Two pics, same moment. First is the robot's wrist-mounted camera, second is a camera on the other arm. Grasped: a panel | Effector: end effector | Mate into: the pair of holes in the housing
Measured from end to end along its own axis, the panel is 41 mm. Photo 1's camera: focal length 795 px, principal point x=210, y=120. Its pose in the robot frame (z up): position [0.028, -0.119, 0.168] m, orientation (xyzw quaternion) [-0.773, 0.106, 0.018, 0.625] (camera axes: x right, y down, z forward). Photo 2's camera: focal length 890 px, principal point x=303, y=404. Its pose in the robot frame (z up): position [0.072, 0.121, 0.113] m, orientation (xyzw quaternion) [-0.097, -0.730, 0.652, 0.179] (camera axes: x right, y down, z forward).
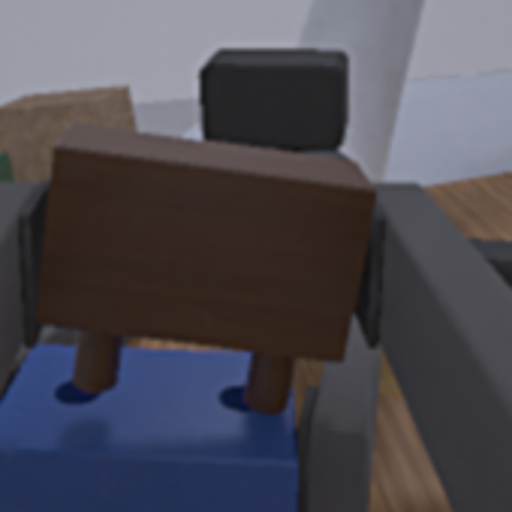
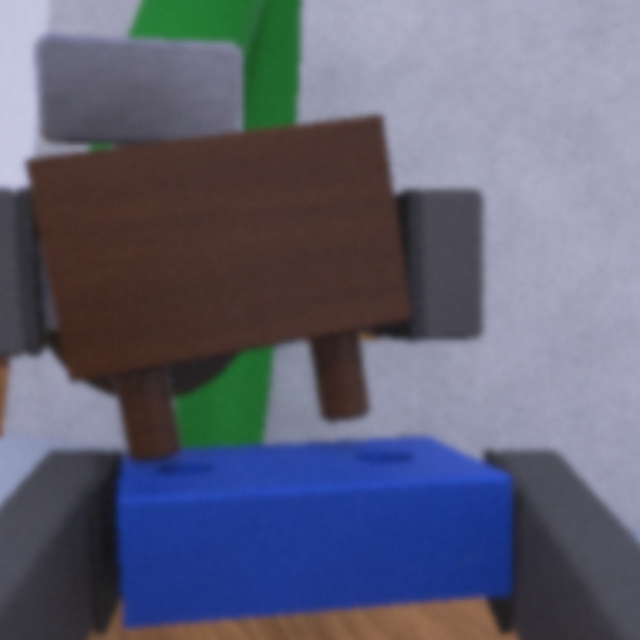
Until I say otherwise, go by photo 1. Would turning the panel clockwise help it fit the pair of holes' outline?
Yes.

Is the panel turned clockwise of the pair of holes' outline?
No.

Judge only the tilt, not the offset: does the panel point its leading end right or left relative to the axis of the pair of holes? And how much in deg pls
8° left

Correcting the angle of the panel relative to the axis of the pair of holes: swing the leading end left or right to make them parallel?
right

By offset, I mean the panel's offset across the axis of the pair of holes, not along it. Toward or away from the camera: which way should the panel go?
Away from the camera

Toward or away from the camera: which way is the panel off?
Toward the camera

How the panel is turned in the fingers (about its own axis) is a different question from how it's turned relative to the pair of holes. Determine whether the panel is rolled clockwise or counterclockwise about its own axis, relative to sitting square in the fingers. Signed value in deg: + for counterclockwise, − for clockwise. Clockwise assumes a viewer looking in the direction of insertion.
0

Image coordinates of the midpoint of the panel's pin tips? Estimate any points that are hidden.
x=180, y=393

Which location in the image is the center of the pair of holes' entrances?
x=159, y=394

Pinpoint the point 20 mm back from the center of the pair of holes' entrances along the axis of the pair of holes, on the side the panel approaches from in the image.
x=158, y=286

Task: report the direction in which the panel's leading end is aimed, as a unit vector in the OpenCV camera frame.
[-0.14, 0.96, 0.22]

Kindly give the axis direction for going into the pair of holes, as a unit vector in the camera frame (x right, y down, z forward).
[0.00, 0.98, 0.22]

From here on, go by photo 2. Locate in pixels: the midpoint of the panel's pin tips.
x=253, y=436

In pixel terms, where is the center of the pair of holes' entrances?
x=286, y=463

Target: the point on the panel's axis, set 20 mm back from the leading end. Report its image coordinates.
x=229, y=298

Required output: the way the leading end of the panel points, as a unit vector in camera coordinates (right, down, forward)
[0.16, 0.98, 0.15]

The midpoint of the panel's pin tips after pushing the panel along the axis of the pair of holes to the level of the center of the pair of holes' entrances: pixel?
x=254, y=458

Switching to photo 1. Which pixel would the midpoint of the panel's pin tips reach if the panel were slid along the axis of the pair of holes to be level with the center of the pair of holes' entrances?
x=180, y=411

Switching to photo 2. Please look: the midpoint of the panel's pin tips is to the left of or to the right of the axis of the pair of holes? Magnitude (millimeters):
5 mm left

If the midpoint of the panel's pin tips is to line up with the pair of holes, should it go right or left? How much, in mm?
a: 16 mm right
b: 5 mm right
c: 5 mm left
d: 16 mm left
b

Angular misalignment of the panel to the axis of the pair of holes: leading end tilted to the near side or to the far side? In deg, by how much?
1° to the far side

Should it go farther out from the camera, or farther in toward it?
Farther in toward the camera, 4 mm.

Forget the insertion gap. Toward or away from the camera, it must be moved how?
Toward the camera
